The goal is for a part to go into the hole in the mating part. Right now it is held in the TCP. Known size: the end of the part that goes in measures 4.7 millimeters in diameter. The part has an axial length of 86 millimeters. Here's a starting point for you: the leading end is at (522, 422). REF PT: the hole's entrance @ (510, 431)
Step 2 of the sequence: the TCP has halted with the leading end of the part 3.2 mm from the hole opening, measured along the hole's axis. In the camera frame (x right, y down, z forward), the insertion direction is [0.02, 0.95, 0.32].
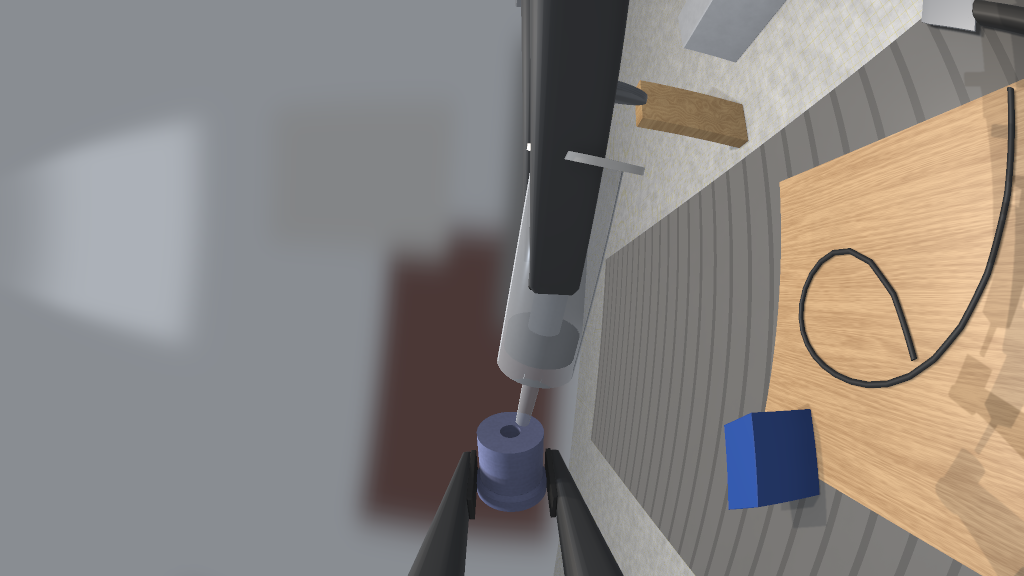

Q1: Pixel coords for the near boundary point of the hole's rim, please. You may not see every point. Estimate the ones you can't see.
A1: (510, 437)
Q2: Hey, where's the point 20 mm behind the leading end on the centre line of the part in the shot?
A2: (536, 362)
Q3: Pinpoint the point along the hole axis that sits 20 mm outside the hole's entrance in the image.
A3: (508, 370)
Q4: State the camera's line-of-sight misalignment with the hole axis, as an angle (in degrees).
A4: 51
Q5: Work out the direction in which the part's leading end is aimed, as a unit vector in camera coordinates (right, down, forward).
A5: [-0.16, 0.92, 0.36]
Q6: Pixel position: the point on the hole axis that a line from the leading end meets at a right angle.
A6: (510, 422)
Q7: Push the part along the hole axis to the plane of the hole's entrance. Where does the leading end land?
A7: (522, 430)
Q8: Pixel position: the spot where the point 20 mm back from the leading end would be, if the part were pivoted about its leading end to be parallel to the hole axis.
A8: (521, 359)
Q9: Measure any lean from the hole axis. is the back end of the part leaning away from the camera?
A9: no
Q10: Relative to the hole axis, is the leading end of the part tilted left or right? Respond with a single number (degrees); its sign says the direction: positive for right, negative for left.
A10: -10
